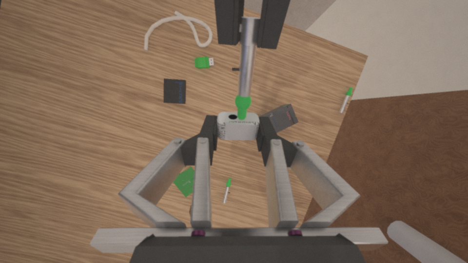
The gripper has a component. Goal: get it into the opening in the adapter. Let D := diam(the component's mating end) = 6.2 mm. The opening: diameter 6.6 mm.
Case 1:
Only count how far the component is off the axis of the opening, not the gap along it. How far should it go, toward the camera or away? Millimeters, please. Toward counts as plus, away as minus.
-5 mm

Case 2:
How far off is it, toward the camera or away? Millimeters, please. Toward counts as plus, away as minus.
+5 mm

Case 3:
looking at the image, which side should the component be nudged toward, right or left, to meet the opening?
left
